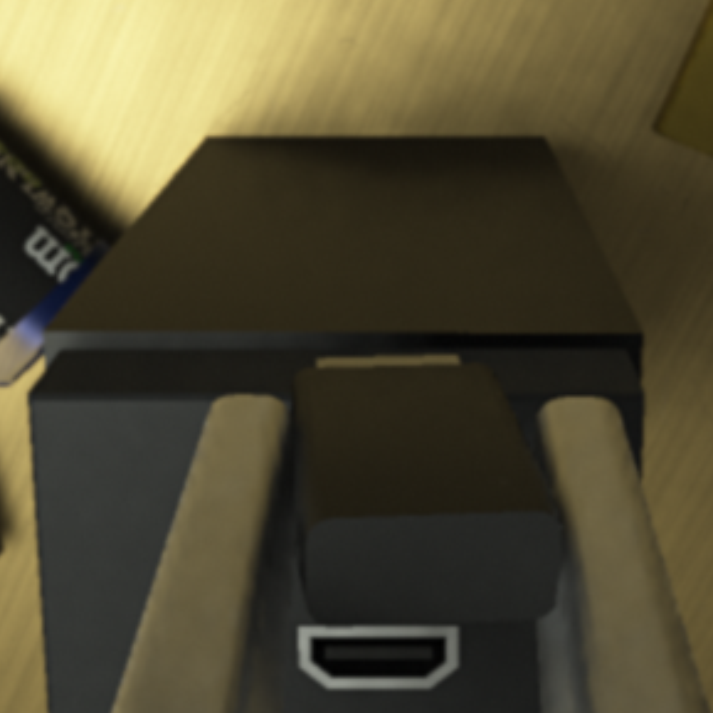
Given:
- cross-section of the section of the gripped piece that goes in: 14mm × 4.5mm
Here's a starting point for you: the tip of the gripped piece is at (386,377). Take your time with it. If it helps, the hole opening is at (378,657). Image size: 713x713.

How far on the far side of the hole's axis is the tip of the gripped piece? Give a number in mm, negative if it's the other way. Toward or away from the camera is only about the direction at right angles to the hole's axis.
-31
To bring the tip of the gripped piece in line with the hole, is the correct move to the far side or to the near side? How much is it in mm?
31 mm to the far side
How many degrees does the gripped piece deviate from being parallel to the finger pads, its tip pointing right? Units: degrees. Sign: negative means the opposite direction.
-6
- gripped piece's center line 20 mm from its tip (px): (405,452)
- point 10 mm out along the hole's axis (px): (375,708)
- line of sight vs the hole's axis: 29°
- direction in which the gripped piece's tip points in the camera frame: [-0.10, -0.24, 0.97]
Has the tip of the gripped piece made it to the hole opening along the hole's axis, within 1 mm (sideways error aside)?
yes
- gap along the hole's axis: 1 mm
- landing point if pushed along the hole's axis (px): (386,374)
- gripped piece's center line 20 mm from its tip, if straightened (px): (381,452)
